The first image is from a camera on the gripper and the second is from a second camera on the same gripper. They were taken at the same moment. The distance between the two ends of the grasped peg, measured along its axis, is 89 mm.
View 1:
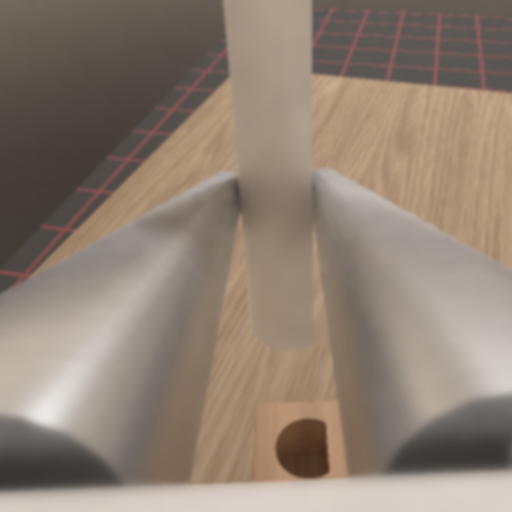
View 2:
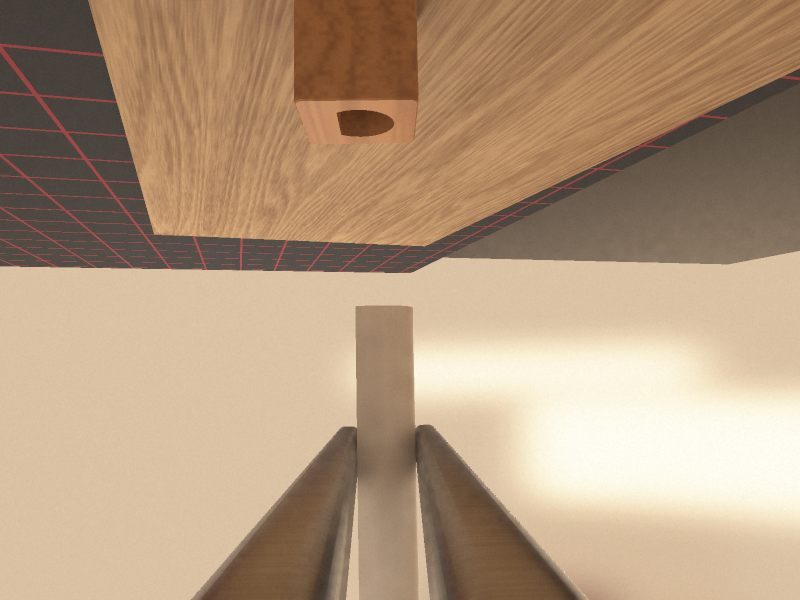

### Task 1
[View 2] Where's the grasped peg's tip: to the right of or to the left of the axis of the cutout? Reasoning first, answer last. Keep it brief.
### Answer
Tip at (377, 308), cutout at (359, 124)
Gap along the axis ≈ 52.8 mm
Pushed straight in, it lands at (374, 123)
Its miss has a component of 15.0 px to the right
Scale that way ≈ 3.51 px/mm
Offset = 15.0 / 3.51 = 4.3 mm
=> right

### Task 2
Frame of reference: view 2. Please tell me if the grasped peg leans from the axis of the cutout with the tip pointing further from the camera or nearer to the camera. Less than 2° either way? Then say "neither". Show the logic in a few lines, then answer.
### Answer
Tip at (377, 308)
50 mm back along its center line: (380, 493)
If it were straight, that would be at (380, 493)
The difference has a component of 0.1 px further from the camera
At about 0.86 px/mm, that's 0.1 / 0.86 = 0.1 mm
Its rear end leans asin(0.1 / 50) = 0° that way
=> neither

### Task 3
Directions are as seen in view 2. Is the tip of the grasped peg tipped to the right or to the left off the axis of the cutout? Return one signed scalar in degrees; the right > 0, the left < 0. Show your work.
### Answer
Tip at (377, 308)
50 mm back along its center line: (380, 493)
If it were straight, that would be at (380, 493)
The difference has a component of 0.2 px to the left
At about 3.71 px/mm, that's 0.2 / 3.71 = 0.1 mm
Its rear end leans asin(0.1 / 50) = 0° that way
=> 0

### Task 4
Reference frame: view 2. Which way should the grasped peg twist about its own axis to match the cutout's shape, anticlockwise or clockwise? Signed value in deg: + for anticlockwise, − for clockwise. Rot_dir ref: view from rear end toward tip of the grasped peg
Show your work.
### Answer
Across its tip, its midline runs from (349, 308) to (405, 307)
Matched to the cutout, that would run from (349, 308) to (405, 307)
So it's rolled about 0°
=> 0
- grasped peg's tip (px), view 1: (289, 320)
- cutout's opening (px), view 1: (308, 447)
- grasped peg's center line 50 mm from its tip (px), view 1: (283, 144)
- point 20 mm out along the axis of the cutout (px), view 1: (308, 403)
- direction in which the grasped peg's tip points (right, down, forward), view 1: [0.02, 0.85, 0.53]
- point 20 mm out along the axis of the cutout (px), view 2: (360, 192)
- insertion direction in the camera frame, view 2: [-0.02, -1.00, 0.09]
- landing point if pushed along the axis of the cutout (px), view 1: (294, 448)
